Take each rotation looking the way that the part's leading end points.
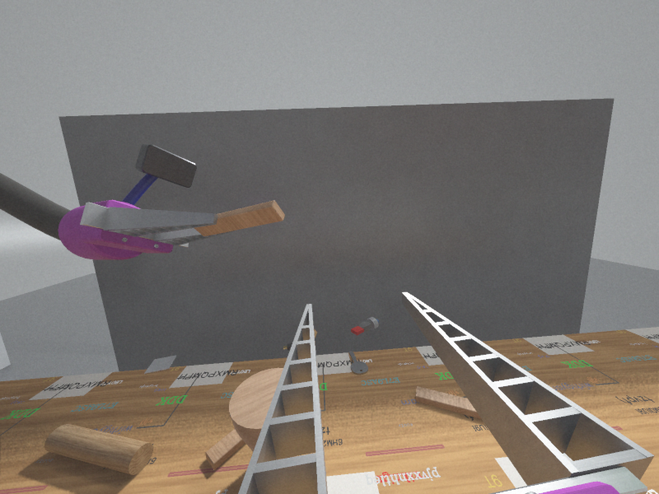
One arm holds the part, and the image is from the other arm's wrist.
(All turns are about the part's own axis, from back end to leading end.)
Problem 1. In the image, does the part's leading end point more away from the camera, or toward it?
Toward
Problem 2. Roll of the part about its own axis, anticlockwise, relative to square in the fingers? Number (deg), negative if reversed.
25
